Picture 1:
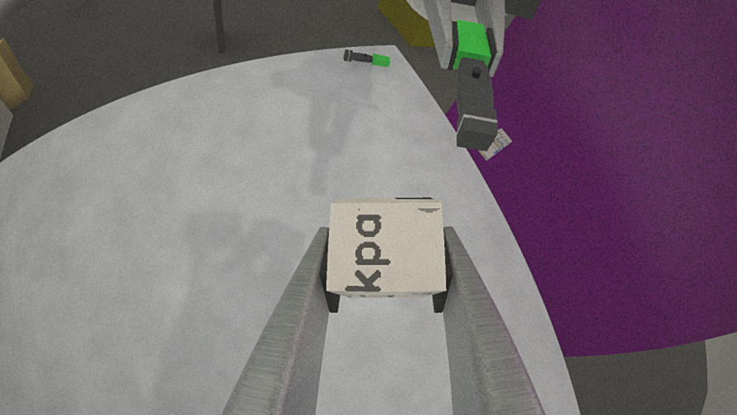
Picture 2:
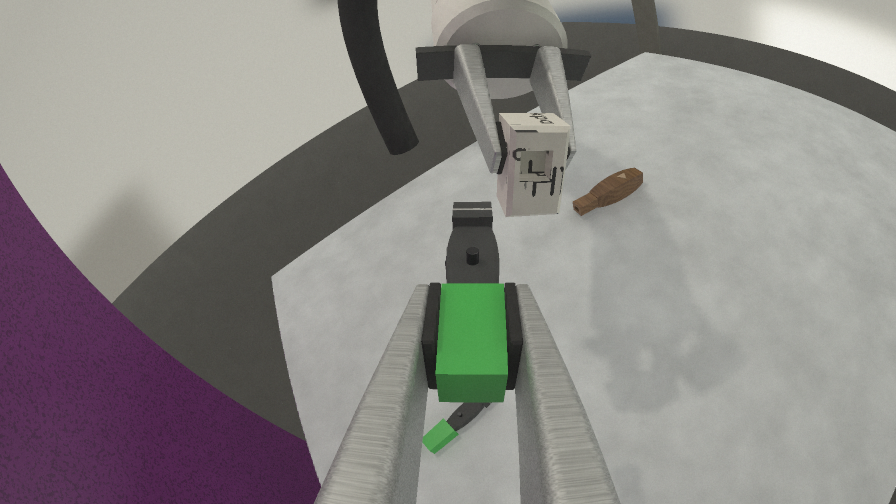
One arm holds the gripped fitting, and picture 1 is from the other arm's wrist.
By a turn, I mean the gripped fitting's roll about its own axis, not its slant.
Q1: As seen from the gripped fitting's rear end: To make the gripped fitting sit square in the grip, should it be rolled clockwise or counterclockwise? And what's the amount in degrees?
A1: 0 degrees
